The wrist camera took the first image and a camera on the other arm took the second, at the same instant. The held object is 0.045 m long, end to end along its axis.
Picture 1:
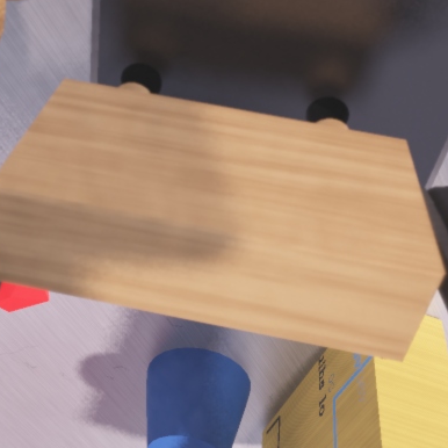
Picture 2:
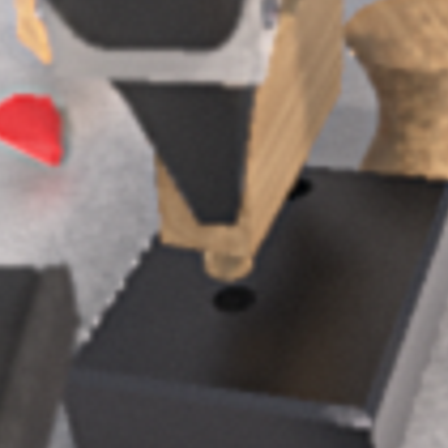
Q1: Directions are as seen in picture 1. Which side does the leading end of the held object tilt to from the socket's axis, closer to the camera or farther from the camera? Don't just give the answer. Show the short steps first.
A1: If it were straight, the held object would be seen about 33° from end-on
It's seen about 28° from end-on
Its rear end leans 33 - 28 = 5° closer to the camera, so its leading end points farther from the camera
Final answer: farther
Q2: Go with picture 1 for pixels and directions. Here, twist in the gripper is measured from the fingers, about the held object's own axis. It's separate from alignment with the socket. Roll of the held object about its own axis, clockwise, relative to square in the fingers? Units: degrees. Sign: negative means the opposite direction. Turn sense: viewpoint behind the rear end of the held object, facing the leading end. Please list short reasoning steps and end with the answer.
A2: Across its leading end, its midline runs from (113, 97) to (349, 140)
Square in the fingers, that would run from (114, 116) to (353, 121)
So it's rolled about 11° clockwise
Final answer: +11
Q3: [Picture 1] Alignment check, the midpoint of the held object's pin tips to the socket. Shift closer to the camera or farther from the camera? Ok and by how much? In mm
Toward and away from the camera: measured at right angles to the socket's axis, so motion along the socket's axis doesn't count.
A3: 0.0 mm
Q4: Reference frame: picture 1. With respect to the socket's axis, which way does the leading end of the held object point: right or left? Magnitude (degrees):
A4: 0°
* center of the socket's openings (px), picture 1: (233, 98)
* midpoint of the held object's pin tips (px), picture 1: (230, 118)
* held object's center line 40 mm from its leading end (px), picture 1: (205, 256)
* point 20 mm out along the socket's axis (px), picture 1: (222, 158)
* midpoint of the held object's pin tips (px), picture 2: (261, 210)
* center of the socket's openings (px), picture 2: (265, 240)
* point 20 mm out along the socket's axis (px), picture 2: (253, 154)
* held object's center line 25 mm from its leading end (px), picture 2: (257, 98)
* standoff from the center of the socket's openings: 7.3 mm
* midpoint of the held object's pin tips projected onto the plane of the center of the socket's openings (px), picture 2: (265, 240)
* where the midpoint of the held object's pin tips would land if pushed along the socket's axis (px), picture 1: (233, 98)
